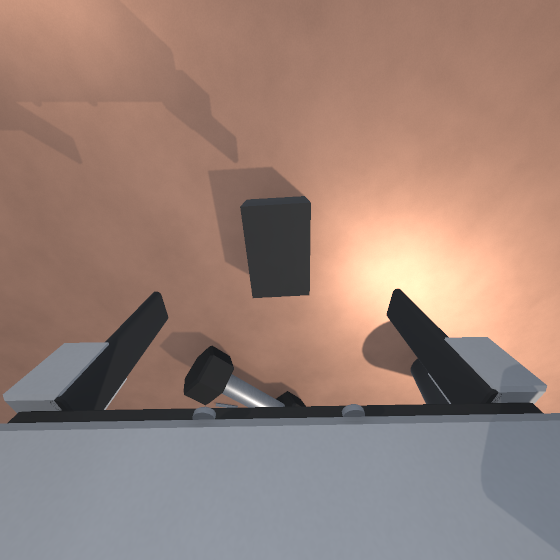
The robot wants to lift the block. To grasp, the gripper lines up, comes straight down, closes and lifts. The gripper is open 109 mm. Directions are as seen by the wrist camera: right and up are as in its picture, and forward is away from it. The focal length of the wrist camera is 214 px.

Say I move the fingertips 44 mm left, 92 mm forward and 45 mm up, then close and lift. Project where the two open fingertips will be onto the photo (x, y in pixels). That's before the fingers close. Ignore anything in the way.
(171, 244) and (289, 243)

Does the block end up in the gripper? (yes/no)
no
